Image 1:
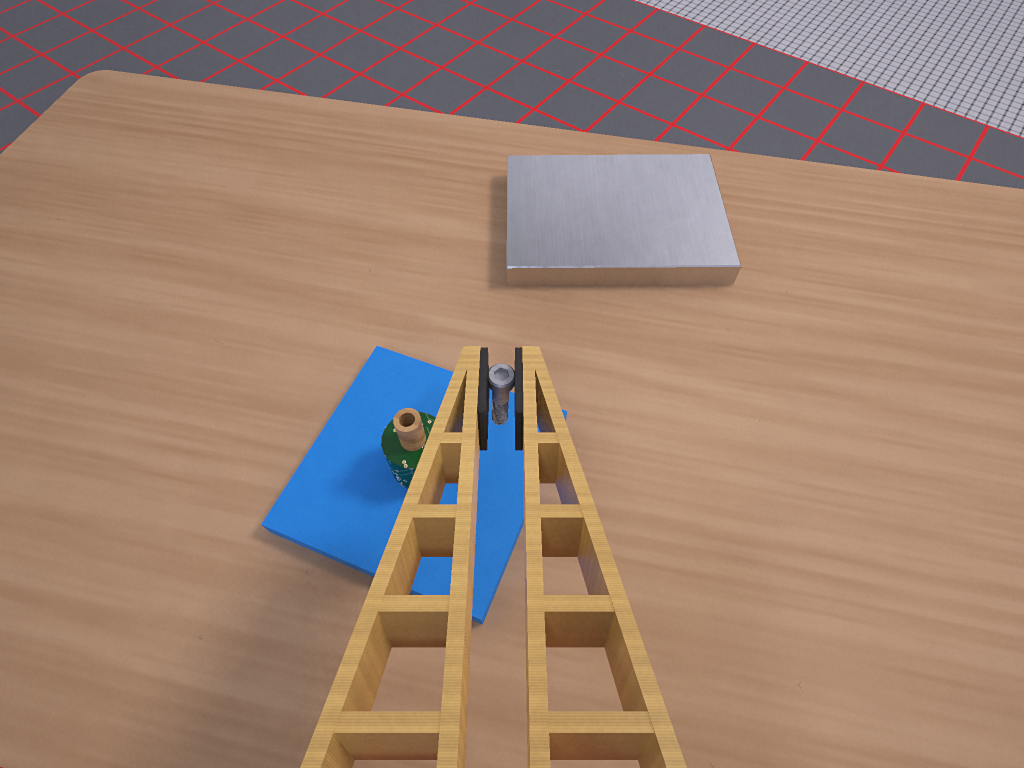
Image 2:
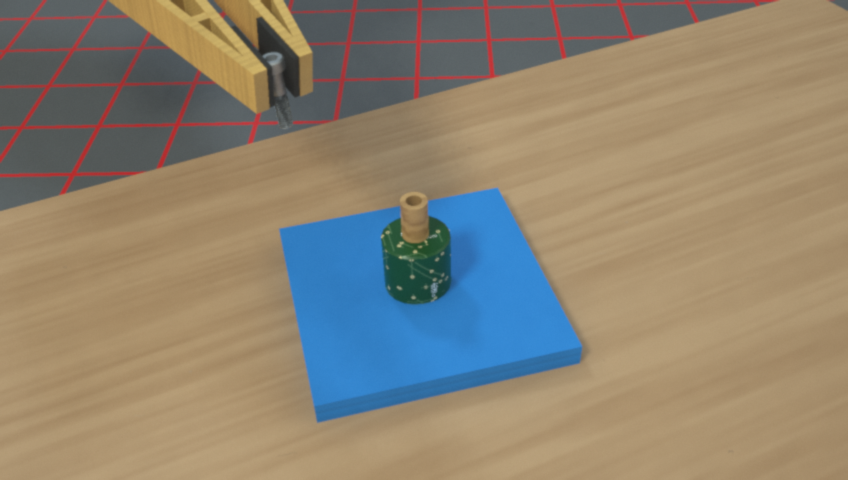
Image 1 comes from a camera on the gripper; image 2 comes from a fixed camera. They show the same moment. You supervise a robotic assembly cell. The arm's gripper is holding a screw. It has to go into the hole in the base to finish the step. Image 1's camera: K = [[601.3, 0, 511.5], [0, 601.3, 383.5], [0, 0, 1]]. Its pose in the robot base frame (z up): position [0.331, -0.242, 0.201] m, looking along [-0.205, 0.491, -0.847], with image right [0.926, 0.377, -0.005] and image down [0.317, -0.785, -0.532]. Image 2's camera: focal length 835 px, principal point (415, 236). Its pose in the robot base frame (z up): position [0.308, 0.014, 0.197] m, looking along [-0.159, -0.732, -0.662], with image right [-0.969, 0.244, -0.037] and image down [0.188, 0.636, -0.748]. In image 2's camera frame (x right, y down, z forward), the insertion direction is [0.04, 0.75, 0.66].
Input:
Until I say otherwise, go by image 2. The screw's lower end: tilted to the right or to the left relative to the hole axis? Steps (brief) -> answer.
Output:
Lower end at (286, 124)
20 mm back along its center line: (271, 59)
If it were straight, that would be at (275, 58)
The difference has a component of 3.6 px to the left
At about 4.0 px/mm, that's 3.6 / 4.0 = 0.9 mm
Its top leans asin(0.9 / 20) = 3° that way, so its lower end points to the right
Answer: Right
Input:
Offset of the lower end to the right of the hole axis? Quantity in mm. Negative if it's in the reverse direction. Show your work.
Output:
Lower end at (286, 124), hole at (413, 200)
Gap along the axis ≈ 30.4 mm
Pushed straight in, it lands at (300, 212)
Its miss has a component of 113.6 px to the left
Scale that way ≈ 3.42 px/mm
Offset = 113.6 / 3.42 = 33.2 mm
Answer: -33.2
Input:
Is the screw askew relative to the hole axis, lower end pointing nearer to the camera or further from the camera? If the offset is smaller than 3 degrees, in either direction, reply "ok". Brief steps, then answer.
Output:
If it were straight, the screw would be seen about 57° from end-on
It's seen about 57° from end-on
Its top leans 57 - 57 = 0°
Answer: ok
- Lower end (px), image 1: (499, 418)
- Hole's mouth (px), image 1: (406, 419)
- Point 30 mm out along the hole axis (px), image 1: (389, 364)
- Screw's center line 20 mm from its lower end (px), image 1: (501, 375)
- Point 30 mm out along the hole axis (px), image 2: (409, 114)
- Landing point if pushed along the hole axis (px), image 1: (502, 469)
